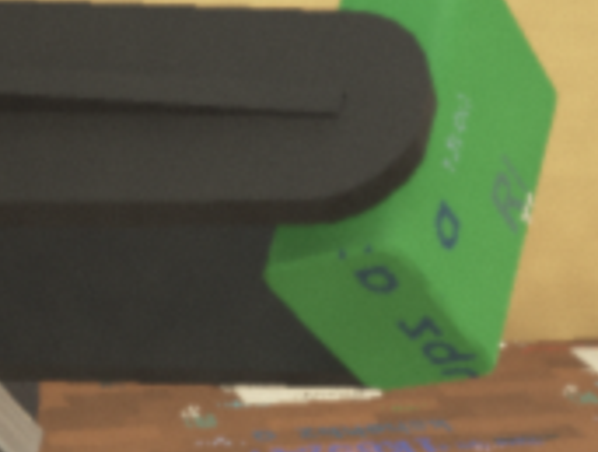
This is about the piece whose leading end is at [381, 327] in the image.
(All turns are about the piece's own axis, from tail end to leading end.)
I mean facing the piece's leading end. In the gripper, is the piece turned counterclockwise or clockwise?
Counterclockwise

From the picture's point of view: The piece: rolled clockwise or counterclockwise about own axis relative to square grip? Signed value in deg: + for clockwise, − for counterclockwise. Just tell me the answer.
-20

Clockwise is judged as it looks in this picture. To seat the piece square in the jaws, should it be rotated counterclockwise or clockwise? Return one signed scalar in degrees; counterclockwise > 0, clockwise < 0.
-20

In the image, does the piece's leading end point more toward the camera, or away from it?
Toward
